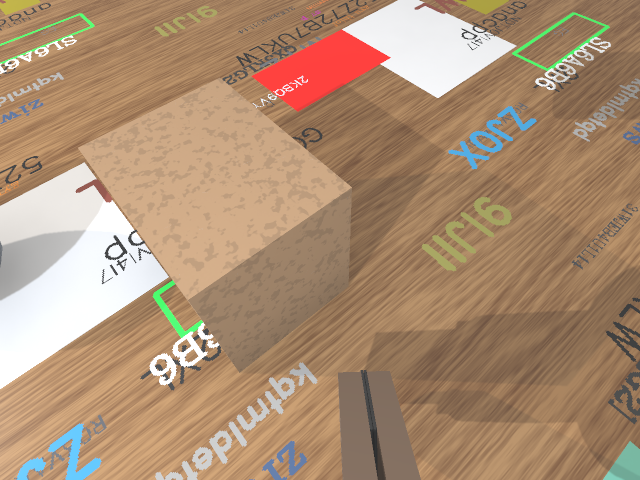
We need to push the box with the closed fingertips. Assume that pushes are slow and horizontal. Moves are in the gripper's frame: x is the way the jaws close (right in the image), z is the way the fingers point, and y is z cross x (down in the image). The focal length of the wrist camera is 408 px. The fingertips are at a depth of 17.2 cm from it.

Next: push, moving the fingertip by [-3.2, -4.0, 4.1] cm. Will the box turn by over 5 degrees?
Yes
